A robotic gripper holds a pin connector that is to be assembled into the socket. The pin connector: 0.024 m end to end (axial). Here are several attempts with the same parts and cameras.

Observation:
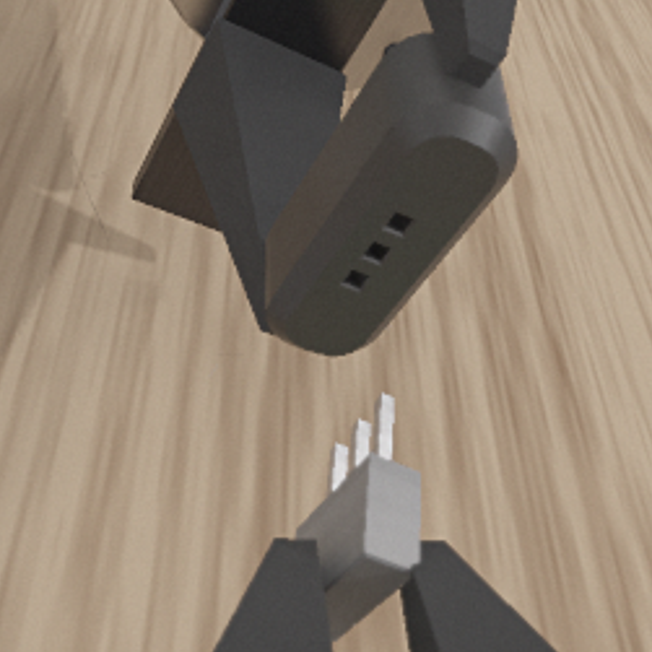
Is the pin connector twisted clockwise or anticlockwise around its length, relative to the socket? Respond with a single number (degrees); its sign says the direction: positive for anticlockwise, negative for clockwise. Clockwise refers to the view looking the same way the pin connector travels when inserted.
0
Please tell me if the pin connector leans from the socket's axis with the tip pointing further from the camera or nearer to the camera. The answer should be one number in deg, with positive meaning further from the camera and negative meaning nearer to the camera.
3
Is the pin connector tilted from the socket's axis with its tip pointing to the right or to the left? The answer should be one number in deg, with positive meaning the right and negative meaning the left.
6
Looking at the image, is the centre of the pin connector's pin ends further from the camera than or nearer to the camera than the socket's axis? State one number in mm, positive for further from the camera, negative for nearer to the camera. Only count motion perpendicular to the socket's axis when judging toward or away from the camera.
4.5
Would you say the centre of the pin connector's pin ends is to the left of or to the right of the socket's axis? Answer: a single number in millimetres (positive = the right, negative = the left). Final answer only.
-3.5
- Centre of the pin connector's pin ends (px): (361, 425)

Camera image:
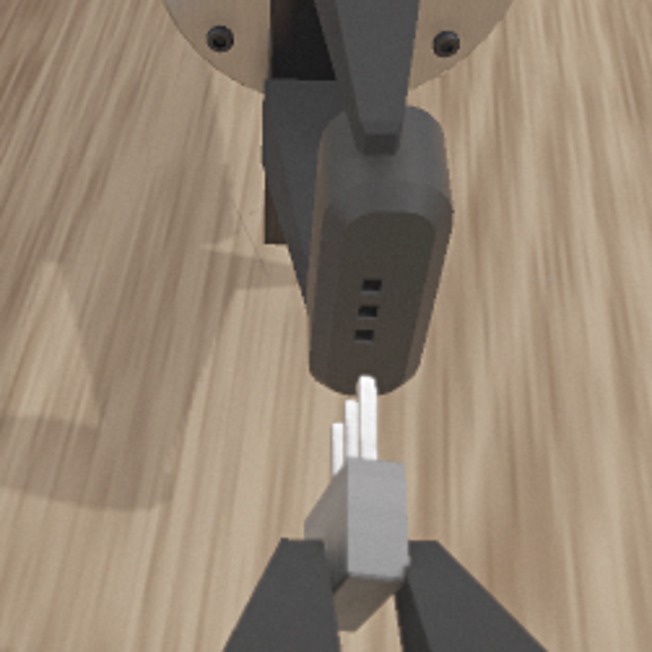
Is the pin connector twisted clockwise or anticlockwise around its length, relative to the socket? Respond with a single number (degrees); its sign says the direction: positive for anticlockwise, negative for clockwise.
-12
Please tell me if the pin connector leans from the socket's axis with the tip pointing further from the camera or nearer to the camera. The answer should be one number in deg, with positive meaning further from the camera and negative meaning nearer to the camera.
-5
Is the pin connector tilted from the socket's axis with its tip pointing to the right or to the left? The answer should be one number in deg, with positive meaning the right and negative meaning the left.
2
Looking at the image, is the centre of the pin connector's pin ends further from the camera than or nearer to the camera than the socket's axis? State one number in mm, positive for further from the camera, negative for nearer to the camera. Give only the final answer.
-14.2
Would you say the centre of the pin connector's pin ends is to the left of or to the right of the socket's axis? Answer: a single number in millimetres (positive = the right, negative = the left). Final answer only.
-2.7
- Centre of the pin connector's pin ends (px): (351, 405)

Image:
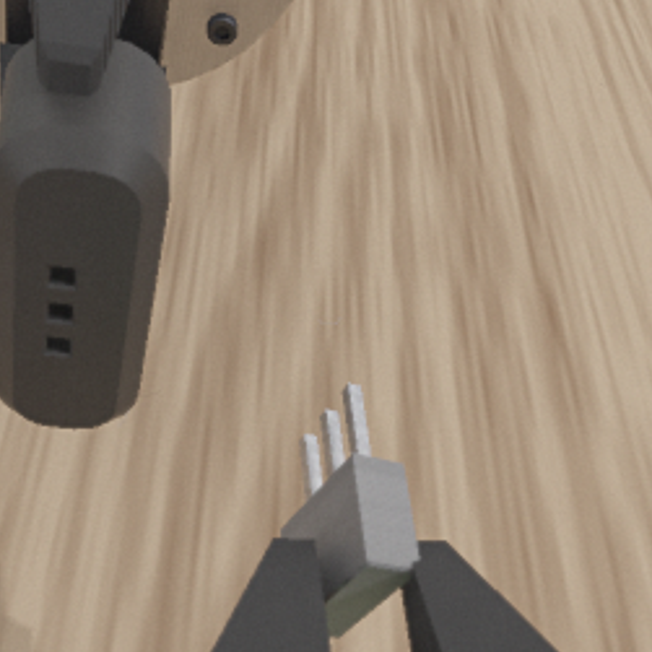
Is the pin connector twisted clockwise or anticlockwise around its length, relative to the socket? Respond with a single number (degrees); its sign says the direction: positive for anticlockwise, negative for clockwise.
-15
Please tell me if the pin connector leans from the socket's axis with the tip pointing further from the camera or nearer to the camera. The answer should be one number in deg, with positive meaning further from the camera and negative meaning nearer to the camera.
-2
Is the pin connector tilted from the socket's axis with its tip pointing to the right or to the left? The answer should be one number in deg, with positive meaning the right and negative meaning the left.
-2
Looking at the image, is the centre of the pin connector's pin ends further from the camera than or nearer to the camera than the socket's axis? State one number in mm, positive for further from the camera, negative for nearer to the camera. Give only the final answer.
14.7
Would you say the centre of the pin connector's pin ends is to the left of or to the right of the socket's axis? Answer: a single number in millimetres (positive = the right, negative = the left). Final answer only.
28.3
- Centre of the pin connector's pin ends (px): (328, 414)
